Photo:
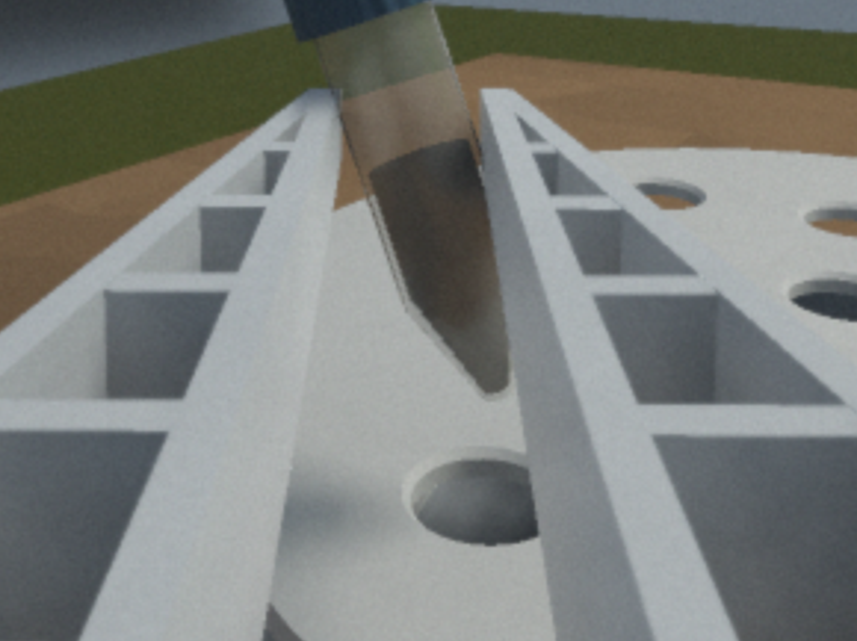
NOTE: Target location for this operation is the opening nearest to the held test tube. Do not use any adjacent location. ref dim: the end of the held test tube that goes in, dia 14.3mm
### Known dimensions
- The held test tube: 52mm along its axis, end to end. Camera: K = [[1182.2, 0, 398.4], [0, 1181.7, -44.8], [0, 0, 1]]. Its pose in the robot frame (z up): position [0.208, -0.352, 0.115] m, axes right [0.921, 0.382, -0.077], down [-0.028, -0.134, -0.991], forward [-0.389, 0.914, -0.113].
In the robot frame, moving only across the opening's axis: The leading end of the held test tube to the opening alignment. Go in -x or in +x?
-x
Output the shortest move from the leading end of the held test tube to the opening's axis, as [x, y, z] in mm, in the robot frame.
[-2.7, 3.6, 0.2]
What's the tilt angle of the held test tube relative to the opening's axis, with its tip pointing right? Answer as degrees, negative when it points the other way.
20
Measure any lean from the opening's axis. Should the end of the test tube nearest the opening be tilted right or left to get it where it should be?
left
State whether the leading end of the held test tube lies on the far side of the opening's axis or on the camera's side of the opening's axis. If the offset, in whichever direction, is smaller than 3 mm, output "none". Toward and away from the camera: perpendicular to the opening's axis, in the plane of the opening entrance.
camera's side
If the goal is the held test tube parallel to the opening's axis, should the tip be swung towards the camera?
no
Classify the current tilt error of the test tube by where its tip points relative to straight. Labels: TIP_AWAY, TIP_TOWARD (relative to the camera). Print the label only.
TIP_TOWARD
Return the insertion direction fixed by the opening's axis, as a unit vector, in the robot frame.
[-0.09, 0.00, -1.00]
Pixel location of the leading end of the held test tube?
(498, 394)
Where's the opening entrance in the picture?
(484, 492)
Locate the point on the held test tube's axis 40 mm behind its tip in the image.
(386, 62)
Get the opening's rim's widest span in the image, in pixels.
149 px
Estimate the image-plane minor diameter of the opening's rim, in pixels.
88 px
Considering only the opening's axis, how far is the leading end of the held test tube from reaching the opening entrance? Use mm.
14.9 mm
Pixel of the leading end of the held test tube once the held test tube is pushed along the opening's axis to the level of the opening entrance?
(496, 514)
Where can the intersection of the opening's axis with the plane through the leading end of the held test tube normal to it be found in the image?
(486, 375)
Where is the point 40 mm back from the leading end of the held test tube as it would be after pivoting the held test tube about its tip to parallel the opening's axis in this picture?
(503, 53)
